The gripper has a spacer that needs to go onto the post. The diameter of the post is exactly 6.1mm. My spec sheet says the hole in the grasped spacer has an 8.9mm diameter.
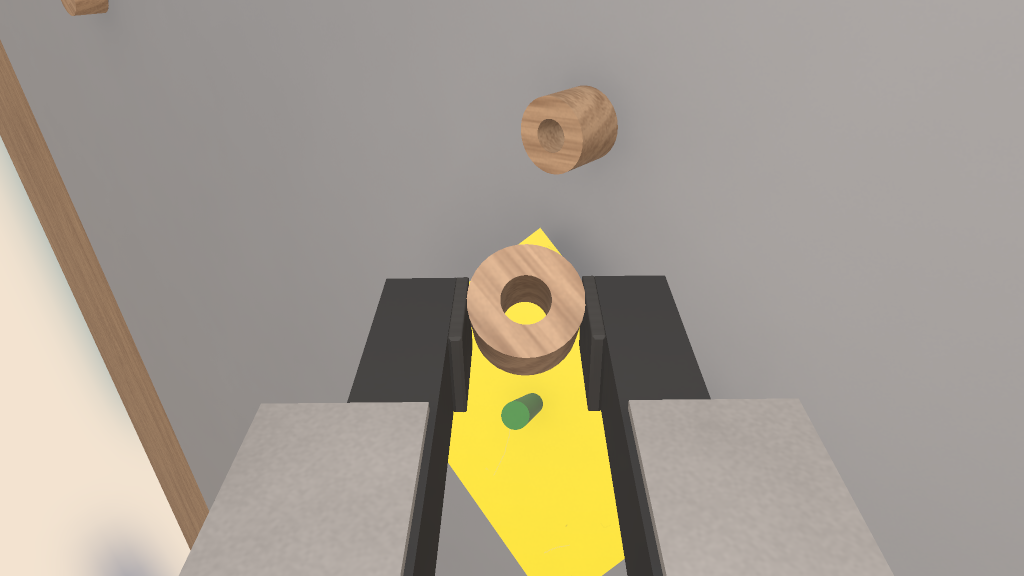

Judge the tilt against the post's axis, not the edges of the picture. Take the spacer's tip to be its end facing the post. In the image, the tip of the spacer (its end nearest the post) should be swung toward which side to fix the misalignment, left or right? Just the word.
right

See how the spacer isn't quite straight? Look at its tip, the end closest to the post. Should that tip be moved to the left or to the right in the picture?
Right

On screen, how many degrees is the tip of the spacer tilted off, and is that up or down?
11°, down

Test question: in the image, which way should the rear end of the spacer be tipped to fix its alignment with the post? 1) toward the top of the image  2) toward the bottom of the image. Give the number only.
2

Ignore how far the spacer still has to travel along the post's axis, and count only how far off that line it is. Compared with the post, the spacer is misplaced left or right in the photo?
Right

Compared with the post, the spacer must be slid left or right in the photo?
Left

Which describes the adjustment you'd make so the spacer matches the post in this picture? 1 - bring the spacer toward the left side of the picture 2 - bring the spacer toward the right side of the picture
1

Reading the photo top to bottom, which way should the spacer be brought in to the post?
Toward the bottom

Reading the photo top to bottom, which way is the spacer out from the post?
Toward the top

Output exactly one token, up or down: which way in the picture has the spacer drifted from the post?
up
